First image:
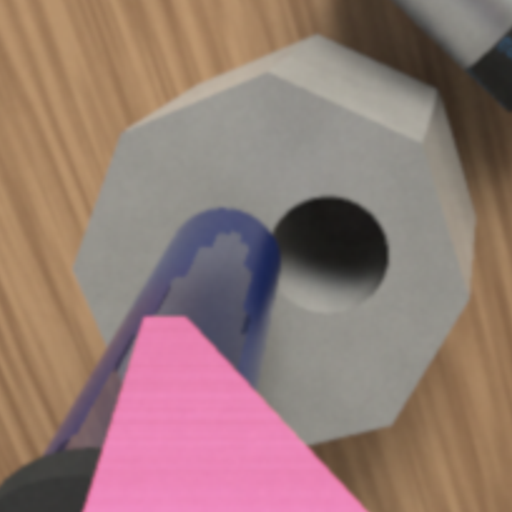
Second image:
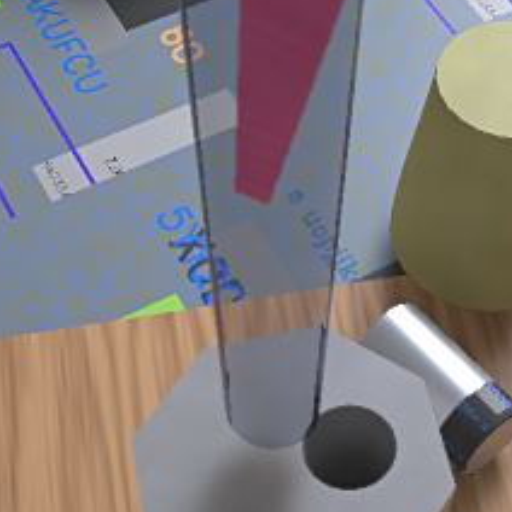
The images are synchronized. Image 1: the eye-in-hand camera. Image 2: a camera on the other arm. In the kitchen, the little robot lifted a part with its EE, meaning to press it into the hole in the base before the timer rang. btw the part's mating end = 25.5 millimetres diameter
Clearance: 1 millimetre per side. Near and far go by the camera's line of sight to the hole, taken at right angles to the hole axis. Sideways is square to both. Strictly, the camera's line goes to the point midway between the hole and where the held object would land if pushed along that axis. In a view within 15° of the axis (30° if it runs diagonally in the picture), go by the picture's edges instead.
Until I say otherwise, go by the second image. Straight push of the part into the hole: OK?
Not yet. Swing the part's tail end 7° to the left, pivoting on its tip. Shift the part 20 mm to the right and 8 mm toward the viewer. Then slide it straight in.
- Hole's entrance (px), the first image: [327, 256]
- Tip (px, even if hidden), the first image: [223, 264]
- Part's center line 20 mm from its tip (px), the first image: [213, 290]
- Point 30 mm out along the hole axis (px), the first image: [306, 299]
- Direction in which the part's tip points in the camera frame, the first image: [0.19, -0.44, 0.88]
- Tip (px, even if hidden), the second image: [272, 409]
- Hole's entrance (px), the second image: [349, 446]
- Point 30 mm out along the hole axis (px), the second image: [345, 392]
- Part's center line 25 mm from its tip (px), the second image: [272, 356]
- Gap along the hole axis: 14 mm
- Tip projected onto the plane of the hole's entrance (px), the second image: [279, 433]
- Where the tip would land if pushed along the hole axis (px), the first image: [237, 245]
